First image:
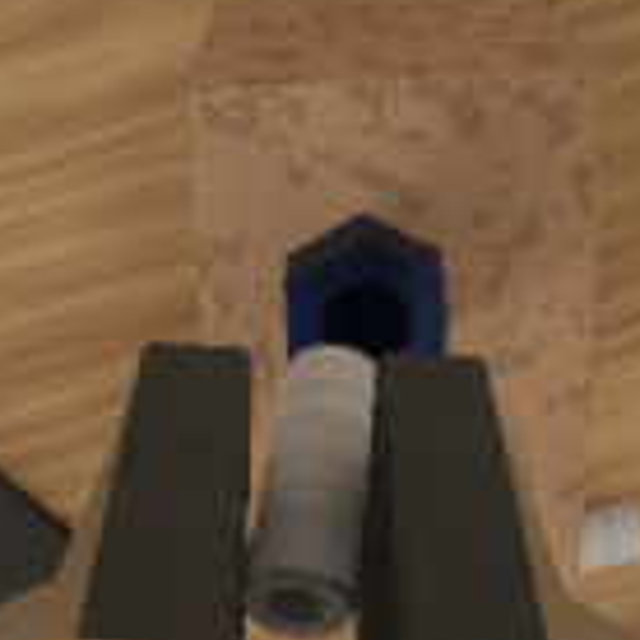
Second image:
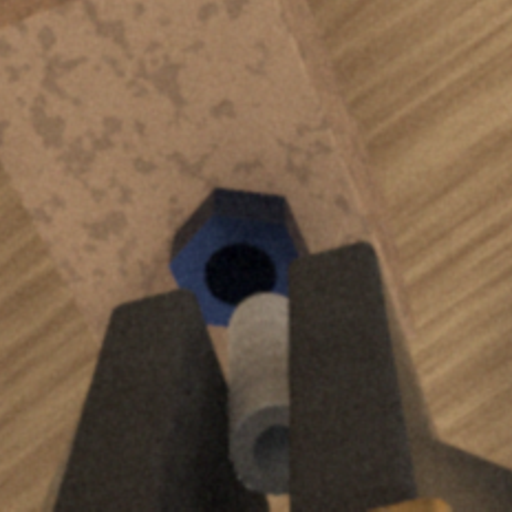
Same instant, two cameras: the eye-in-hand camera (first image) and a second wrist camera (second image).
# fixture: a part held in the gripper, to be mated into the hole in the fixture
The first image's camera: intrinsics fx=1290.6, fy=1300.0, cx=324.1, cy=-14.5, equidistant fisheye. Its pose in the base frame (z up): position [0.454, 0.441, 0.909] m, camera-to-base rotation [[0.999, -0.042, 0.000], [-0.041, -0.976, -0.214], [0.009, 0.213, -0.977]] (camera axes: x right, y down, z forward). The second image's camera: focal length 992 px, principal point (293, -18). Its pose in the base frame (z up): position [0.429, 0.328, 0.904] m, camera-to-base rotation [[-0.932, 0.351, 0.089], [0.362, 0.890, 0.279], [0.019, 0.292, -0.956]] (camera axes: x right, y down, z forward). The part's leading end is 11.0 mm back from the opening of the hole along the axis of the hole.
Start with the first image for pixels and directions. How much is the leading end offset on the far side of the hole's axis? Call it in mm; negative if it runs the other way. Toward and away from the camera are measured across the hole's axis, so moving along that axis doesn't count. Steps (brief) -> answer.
The first image: leading end at (333, 382), hole at (366, 325)
The second image: leading end at (266, 330), hole at (240, 275)
Let g be the gap along the axis, d the offset away from the first image's camera, and s the offset to the right in the first image
s ≈ -3.1 mm
In the first image it looks 4.4 mm out along the axis: 0.46 g + 0.89 d + 0.03 s = 4.4
In the second image it looks 5.4 mm out along the axis: 0.55 g - 0.75 d + 0.37 s = 5.4
Solving: g = 11.0 mm, d = -0.6 mm
=> -0.6
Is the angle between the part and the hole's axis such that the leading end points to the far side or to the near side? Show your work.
If it were straight, the part would be seen about 30° from end-on
It's seen about 42° from end-on
Its tail end leans 42 - 30 = 12° to the far side, so its leading end points to the near side
=> near side
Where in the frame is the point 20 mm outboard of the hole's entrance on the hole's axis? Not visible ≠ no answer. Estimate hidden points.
(376, 445)
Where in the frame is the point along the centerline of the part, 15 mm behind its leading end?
(310, 517)
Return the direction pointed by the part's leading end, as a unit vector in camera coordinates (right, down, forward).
[0.11, -0.41, 0.90]
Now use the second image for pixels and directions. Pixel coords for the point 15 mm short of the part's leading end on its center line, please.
(273, 399)
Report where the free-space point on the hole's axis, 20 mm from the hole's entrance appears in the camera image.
(233, 396)
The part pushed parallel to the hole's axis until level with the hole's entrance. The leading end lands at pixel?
(267, 270)
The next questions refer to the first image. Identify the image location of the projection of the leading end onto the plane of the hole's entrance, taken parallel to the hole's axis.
(331, 321)
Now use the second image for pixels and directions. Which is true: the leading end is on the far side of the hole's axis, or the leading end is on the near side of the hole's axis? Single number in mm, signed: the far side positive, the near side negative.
-0.7
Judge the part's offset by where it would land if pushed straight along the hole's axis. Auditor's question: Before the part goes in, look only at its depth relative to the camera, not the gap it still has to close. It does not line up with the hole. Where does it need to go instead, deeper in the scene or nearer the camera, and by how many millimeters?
Deeper in the scene, 0.7 mm
